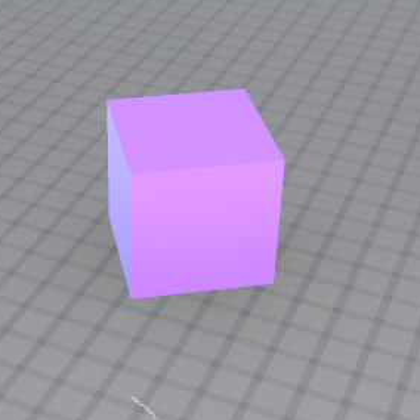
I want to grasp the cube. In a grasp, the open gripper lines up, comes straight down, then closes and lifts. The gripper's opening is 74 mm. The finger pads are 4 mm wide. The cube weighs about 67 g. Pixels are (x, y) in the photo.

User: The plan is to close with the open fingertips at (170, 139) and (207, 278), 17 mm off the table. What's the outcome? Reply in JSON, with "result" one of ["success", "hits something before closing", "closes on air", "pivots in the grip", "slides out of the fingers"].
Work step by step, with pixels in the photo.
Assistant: Way in: clear.
The fingers overlap it by 25 mm from their tips.
Width at the pads: 41 mm
Once gripped, the pads press on it head-on.
Weight: about 67 g
Center of mass: (189, 190), 1 mm horizontally from the middle of where it's gripped
The pads can hold that.
Answer: {"result": "success"}
